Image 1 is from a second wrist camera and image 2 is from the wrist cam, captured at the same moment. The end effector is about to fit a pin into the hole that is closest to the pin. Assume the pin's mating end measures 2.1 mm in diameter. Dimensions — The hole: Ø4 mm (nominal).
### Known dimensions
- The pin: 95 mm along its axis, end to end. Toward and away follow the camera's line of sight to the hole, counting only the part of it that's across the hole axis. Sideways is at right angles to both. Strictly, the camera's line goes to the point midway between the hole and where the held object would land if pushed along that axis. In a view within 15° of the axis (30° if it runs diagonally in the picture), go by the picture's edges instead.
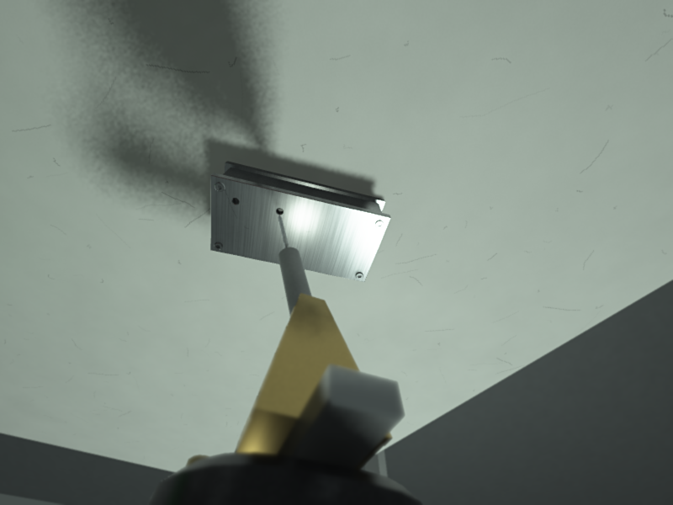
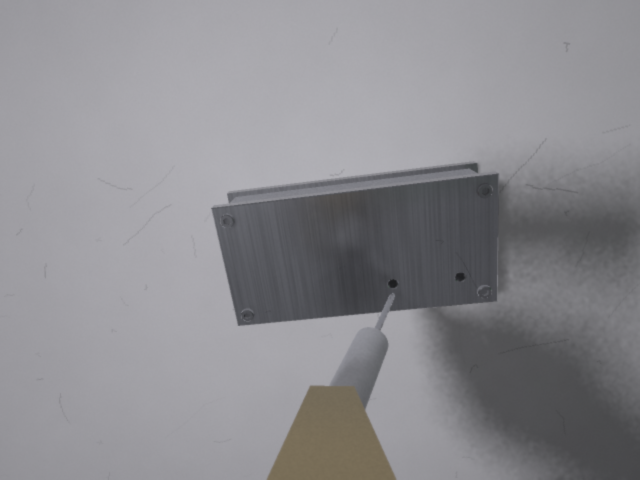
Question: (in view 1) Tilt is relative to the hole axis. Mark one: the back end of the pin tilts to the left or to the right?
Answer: right

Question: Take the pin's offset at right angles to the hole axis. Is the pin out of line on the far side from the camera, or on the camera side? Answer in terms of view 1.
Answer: On the camera side, 0.9 mm.
